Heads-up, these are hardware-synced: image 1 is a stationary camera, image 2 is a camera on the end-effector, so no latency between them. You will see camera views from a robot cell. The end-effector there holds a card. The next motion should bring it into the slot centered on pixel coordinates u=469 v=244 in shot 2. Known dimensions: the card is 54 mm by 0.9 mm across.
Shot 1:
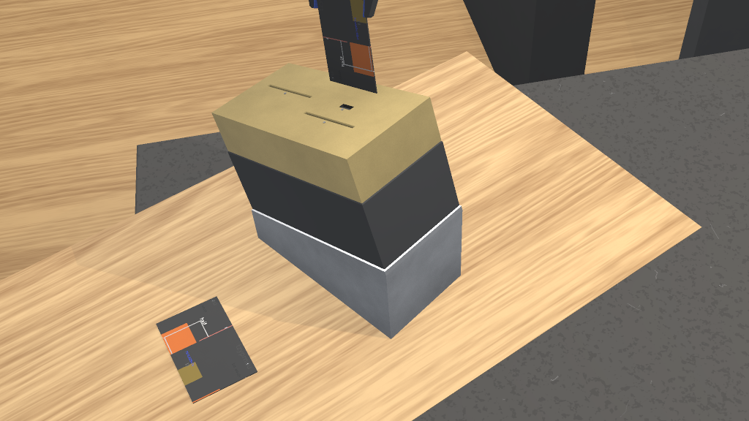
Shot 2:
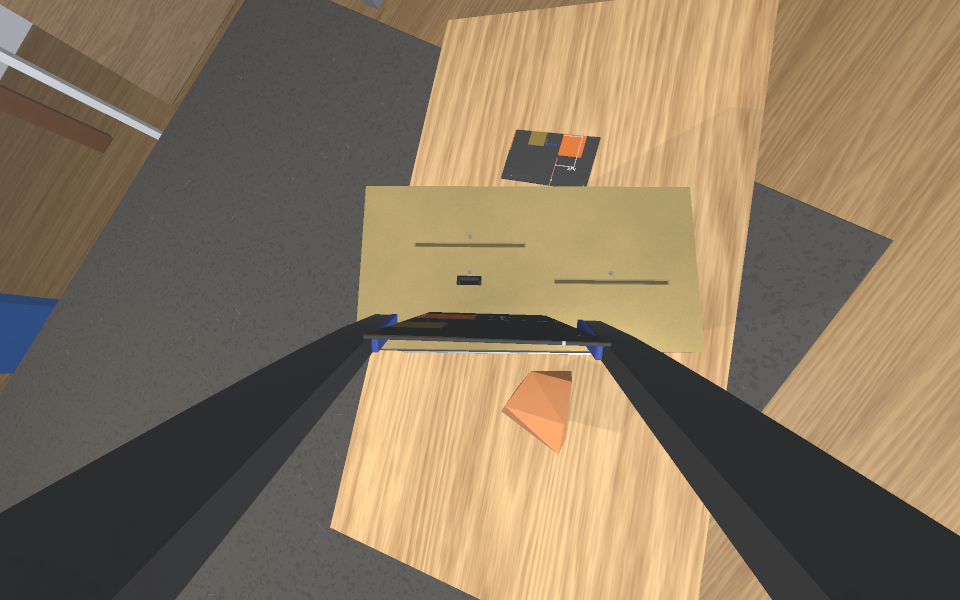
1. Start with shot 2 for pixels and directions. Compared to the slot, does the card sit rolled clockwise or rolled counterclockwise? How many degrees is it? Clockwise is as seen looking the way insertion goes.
Clockwise, 1°
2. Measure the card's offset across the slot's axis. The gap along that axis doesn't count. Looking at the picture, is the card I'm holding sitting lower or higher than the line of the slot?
lower
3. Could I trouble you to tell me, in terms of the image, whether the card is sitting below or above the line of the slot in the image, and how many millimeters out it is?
Below, 36 mm
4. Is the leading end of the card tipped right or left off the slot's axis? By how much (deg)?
0°
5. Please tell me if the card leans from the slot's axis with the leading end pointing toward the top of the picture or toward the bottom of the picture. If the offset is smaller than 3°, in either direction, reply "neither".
Up
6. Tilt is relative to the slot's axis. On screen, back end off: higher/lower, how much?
Lower, 10°
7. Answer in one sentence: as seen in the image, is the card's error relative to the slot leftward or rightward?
Its error is rightward.
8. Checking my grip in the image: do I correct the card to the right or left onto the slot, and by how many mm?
Left, 9 mm
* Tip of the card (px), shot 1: (353, 86)
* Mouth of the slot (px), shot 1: (328, 119)
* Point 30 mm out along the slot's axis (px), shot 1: (315, 83)
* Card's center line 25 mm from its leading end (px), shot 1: (348, 54)
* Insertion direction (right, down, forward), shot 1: [0.26, 0.79, 0.56]
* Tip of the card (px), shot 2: (487, 314)
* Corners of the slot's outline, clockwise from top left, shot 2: (417, 242), (522, 243), (522, 246), (416, 245)
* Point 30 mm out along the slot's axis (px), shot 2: (466, 221)
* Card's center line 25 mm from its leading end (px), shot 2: (487, 318)
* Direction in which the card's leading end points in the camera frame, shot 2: [0.02, -0.02, 1.00]
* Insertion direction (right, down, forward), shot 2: [0.02, 0.16, 0.99]
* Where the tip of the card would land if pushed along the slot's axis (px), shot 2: (487, 315)
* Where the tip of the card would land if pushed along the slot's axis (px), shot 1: (354, 93)
